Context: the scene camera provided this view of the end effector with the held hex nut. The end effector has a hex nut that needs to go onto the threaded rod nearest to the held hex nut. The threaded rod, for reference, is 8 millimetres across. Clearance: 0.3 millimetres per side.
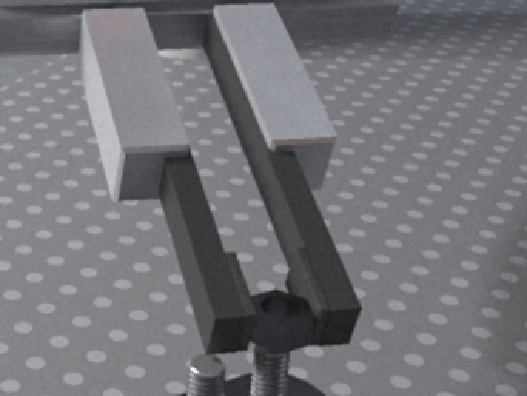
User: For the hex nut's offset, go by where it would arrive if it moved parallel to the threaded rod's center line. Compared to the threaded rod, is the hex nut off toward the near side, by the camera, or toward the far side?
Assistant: Toward the near side, 2.7 mm.
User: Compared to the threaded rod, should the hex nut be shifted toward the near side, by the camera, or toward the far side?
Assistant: Toward the far side, 2.7 mm.
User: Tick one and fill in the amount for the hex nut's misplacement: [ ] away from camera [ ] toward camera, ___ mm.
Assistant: Toward camera, 2.7 mm
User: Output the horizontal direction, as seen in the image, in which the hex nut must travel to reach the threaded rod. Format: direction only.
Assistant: left
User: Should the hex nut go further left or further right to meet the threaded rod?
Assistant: left
